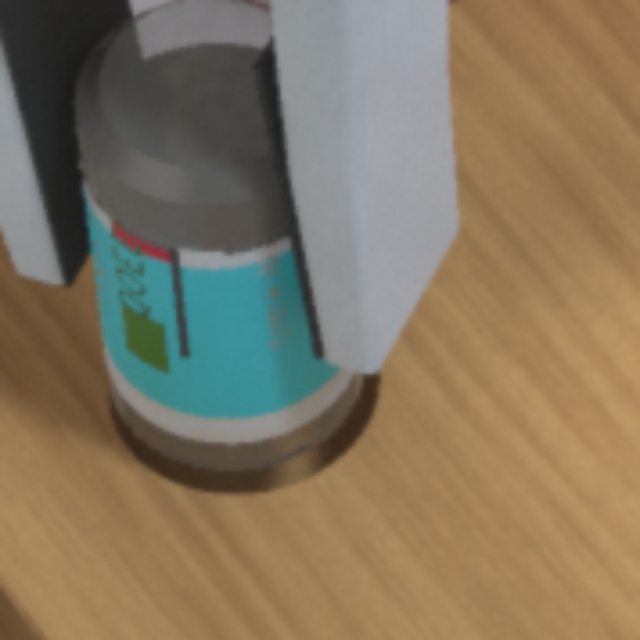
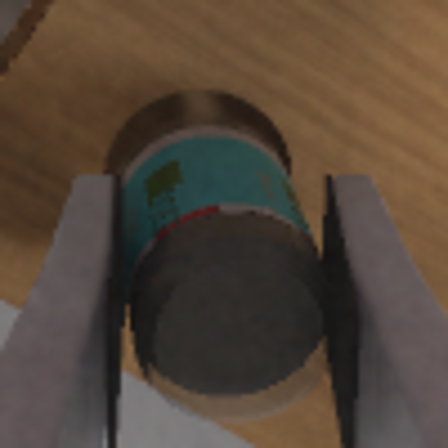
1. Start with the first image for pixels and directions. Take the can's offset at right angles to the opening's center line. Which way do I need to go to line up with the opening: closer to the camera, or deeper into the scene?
Deeper into the scene.
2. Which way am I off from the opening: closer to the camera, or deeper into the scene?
Closer to the camera.
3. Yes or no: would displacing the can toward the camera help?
No
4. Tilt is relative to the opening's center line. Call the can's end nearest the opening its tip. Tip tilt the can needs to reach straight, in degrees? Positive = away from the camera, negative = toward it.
-1.5°
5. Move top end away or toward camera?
away
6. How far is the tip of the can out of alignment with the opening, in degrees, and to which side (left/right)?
2.3 degrees, left
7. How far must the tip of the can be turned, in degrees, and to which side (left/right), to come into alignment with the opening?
2.3 degrees, right
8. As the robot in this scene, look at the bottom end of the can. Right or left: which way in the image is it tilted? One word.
left
